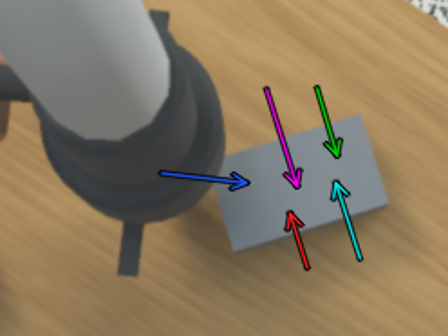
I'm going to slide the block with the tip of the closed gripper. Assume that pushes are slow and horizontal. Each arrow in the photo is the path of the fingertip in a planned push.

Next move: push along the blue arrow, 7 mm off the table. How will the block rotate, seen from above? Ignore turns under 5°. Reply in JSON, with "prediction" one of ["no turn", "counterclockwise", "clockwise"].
{"prediction": "no turn"}
